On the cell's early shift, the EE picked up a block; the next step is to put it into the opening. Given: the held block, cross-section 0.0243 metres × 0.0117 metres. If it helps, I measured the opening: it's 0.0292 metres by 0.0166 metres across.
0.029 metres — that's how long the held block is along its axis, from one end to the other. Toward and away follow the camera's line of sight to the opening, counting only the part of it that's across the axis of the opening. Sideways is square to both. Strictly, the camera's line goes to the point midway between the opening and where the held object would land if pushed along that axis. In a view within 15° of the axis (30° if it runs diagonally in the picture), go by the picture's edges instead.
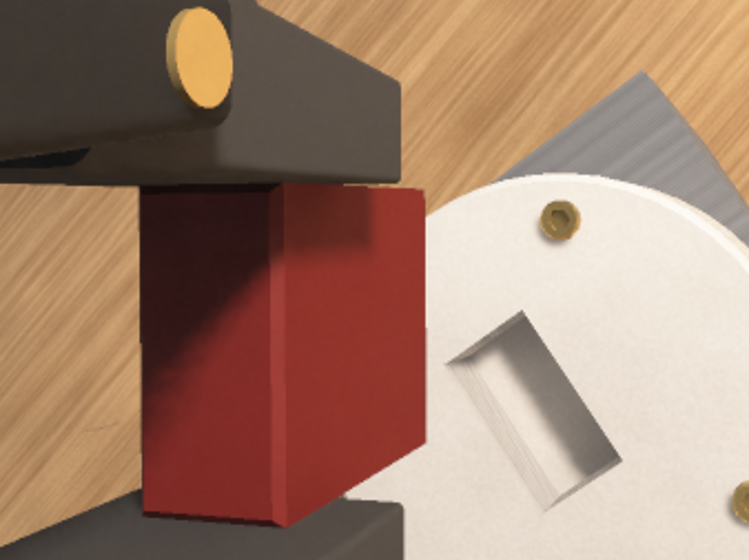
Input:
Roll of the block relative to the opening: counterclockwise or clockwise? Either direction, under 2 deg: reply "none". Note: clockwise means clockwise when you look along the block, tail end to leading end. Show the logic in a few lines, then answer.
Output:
Across its leading end, its midline runs from (371, 197) to (373, 430)
Matched to the opening, that would run from (310, 218) to (436, 412)
So it's rolled about 35° clockwise
Answer: Clockwise
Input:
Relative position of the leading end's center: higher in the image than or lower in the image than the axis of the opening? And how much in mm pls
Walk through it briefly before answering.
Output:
Leading end at (372, 314), opening at (531, 412)
Gap along the axis ≈ 69.8 mm
Pushed straight in, it lands at (550, 280)
Its miss has a component of 113.9 px toward the top of the picture
Scale that way ≈ 6.15 px/mm
Offset = 113.9 / 6.15 = 18.5 mm
Answer: Higher, 18.5 mm
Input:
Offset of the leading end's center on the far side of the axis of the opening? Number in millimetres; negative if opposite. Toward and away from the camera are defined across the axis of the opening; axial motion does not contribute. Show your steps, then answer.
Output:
Leading end at (372, 314), opening at (531, 412)
Gap along the axis ≈ 69.8 mm
Pushed straight in, it lands at (550, 280)
Its miss has a component of 68.5 px to the near side
Scale that way ≈ 5.88 px/mm
Offset = 68.5 / 5.88 = 11.6 mm
Answer: -11.6
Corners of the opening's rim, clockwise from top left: (443, 365), (522, 309), (623, 461), (540, 515)
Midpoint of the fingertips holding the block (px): (267, 339)
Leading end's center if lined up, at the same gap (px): (341, 534)
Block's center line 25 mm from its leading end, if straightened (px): (231, 341)
